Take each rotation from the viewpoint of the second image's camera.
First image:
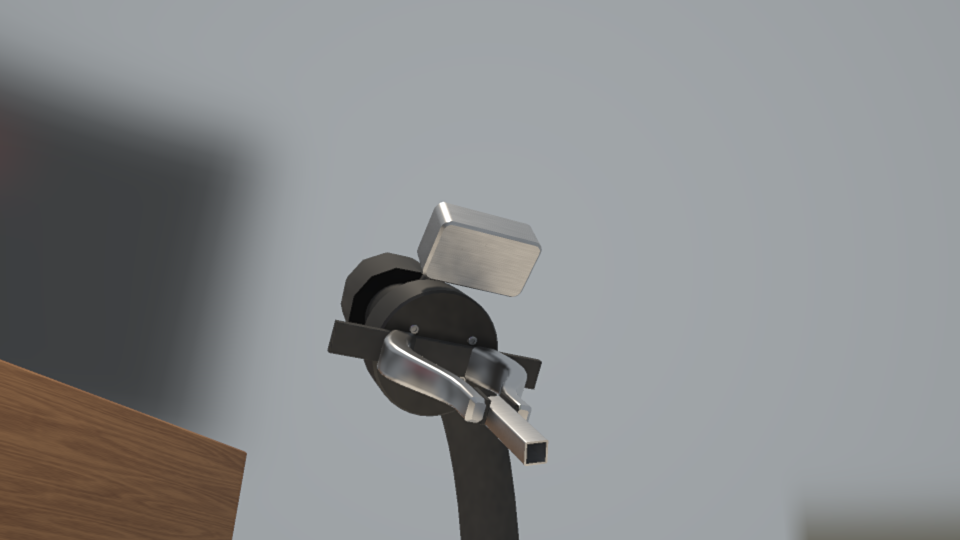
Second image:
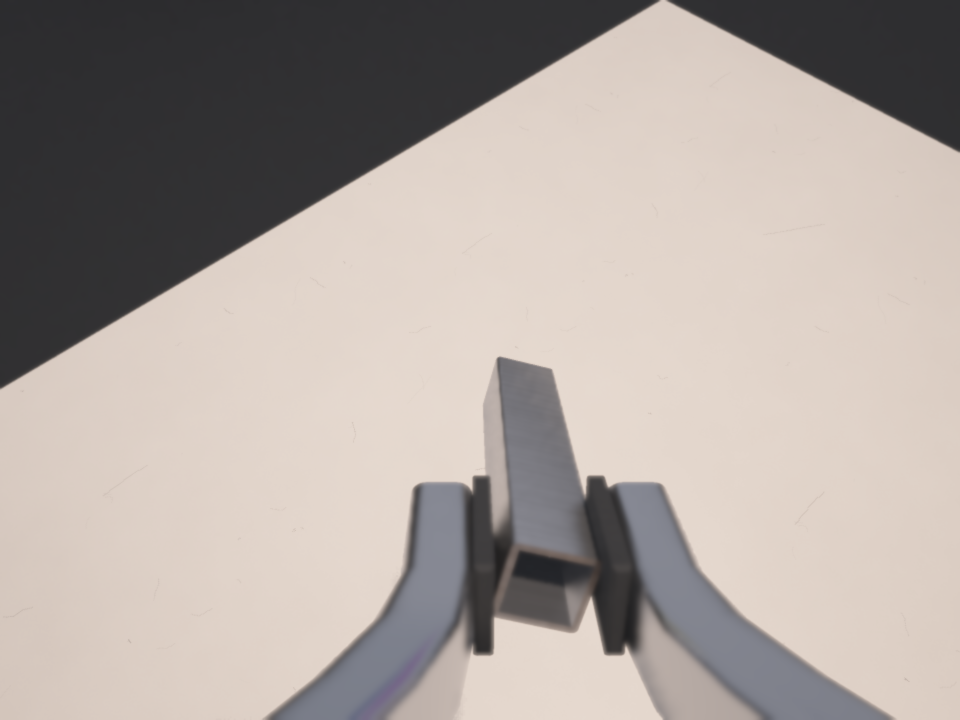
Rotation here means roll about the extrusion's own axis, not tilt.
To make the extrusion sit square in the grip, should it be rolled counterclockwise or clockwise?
Counterclockwise
